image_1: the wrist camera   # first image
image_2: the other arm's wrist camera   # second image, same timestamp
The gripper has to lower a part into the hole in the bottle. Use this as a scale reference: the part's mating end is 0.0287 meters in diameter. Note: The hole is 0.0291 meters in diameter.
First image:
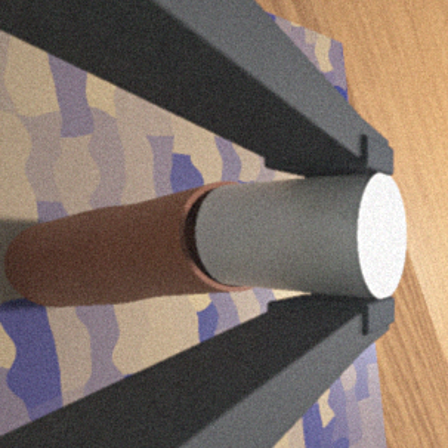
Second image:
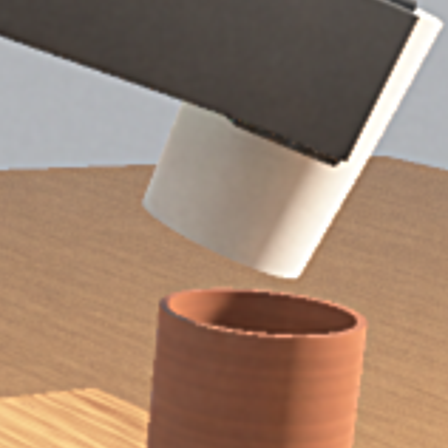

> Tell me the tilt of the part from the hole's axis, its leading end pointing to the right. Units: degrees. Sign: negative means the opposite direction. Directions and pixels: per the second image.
-20

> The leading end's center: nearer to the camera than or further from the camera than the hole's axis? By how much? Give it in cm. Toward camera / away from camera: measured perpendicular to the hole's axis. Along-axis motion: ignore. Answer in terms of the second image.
nearer, 0.3 cm
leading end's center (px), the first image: x=233, y=235
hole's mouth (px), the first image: x=235, y=236
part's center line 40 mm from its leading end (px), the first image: x=377, y=236
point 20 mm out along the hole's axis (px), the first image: x=281, y=229
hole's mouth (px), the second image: x=262, y=311
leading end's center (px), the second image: x=220, y=238
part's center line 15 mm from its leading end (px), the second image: x=264, y=148
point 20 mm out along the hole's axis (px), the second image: x=276, y=182
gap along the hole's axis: 1.1 cm
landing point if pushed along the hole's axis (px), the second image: x=213, y=311
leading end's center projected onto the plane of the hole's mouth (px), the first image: x=208, y=239
